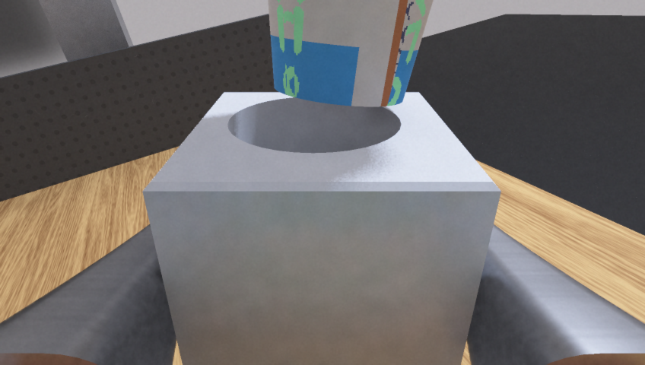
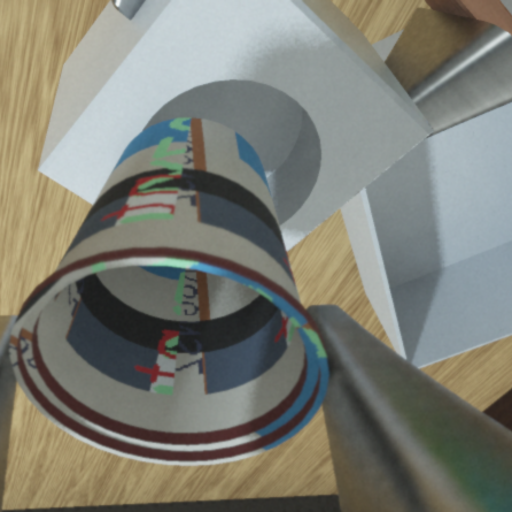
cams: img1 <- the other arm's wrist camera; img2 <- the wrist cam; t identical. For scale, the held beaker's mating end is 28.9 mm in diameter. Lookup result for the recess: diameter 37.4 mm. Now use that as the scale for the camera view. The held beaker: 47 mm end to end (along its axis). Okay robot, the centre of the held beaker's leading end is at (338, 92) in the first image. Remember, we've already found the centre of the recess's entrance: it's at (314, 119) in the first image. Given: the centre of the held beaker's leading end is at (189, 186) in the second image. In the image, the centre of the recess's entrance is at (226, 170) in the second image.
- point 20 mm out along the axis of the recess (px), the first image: (313, 21)
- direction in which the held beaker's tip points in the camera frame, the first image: [-0.09, 0.92, 0.38]
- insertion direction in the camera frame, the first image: [0.00, 0.89, 0.46]
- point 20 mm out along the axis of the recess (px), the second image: (237, 232)
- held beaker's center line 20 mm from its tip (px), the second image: (181, 252)
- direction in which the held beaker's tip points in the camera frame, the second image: [0.11, -0.66, 0.74]
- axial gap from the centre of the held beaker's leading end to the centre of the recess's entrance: 5 mm
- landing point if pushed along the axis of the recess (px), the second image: (188, 173)
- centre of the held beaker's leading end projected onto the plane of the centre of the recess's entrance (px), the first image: (338, 112)
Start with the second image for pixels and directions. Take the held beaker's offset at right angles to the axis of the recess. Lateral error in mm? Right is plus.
-7 mm
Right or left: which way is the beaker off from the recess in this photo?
It's off to the left.
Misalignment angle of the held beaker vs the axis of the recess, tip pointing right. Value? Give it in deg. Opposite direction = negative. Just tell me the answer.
7
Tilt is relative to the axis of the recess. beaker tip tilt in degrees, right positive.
7
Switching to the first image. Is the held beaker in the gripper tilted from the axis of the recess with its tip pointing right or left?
left
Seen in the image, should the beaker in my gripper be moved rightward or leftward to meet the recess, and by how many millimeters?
Leftward, 5 mm
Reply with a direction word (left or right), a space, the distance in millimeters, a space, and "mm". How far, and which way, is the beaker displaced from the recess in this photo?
right 5 mm
